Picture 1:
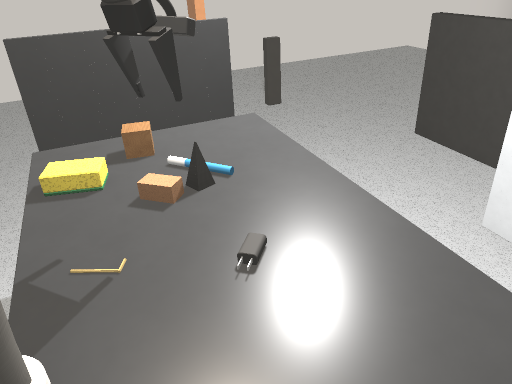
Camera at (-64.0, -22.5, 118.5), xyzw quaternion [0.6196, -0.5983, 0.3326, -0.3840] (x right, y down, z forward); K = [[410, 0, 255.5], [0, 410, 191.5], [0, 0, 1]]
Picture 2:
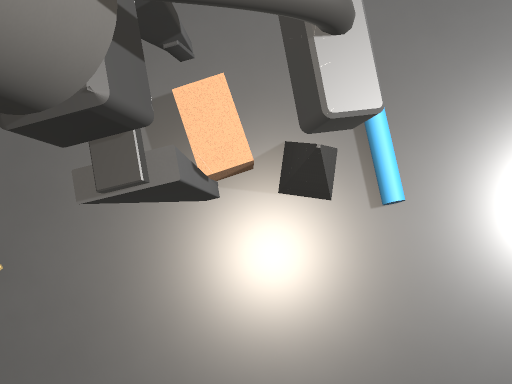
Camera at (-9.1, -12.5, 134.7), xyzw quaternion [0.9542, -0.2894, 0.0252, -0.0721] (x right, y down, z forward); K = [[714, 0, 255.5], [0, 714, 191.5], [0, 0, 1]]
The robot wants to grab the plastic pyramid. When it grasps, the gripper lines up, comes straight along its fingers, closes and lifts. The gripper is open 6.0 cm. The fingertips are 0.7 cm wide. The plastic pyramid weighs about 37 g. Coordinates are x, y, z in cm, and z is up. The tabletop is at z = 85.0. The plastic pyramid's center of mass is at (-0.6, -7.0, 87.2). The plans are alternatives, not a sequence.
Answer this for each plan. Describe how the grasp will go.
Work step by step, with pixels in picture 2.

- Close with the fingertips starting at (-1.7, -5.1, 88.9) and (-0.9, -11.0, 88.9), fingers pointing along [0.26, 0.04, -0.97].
Open fingertips: (282, 144) and (344, 211)
Their height above the table: 3.9 cm
Way in: clear.
The fingers overlap it by 1.6 cm from their tips.
They only catch its edge, so the first finger pushes it aside.
Answer: A finger catches its edge, and pushes it aside.

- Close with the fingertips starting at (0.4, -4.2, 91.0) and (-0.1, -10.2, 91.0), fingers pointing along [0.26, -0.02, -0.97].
Open fingertips: (303, 107) and (351, 189)
Their height above the table: 6.0 cm
Way in: clear.
The fingers overlap it by 2.3 cm from their tips.
They meet a corner or a slope.
That's too steep for friction to hold.
Answer: It slips out as the fingers close.

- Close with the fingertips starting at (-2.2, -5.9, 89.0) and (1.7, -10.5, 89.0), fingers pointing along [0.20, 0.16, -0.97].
Open fingertips: (283, 157) and (372, 183)
Their height above the table: 4.0 cm
Way in: clear.
The fingers overlap it by 2.1 cm from their tips.
Width at the pads: 2.0 cm
Once gripped, the pads press on it about 15° from head-on.
Weight: about 37 g
Center of mass: (310, 164)
The pads can hold that.
Answer: It's held firmly, and lifts cleanly.
